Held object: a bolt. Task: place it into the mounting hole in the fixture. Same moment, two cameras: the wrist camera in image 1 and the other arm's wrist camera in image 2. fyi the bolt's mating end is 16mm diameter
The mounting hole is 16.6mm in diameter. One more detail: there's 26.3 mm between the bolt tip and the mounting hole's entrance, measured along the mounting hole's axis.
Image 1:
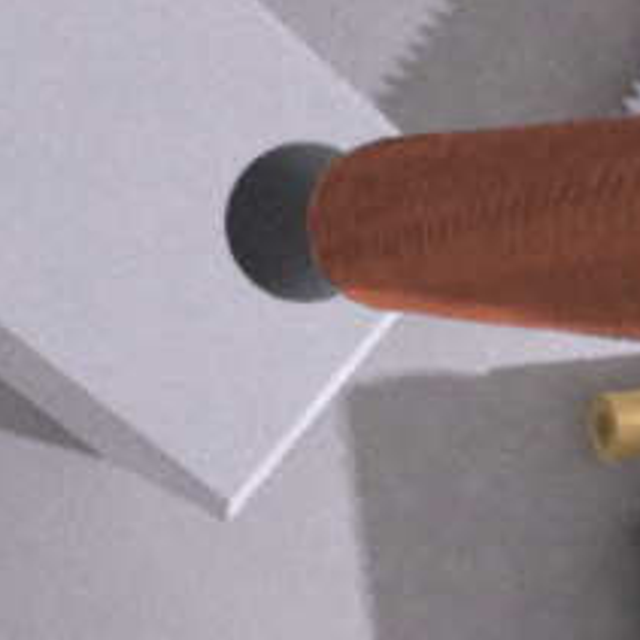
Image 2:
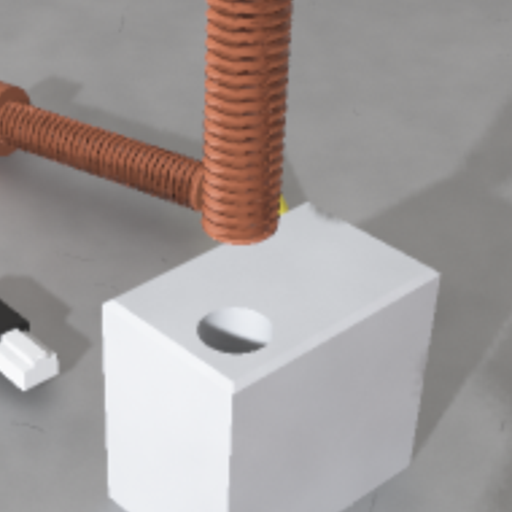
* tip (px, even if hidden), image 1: (389, 223)
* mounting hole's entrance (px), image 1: (306, 222)
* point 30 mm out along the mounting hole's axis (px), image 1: (403, 224)
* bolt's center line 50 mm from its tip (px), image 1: (619, 228)
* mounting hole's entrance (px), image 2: (235, 330)
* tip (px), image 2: (239, 225)
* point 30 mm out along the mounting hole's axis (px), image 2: (240, 209)
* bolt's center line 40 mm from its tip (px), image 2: (248, 38)
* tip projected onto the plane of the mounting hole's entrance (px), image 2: (235, 330)
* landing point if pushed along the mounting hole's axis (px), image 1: (306, 222)

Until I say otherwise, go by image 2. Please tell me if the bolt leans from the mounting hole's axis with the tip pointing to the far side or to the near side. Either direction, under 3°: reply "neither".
neither

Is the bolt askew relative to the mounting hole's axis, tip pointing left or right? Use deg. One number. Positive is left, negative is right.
0.0
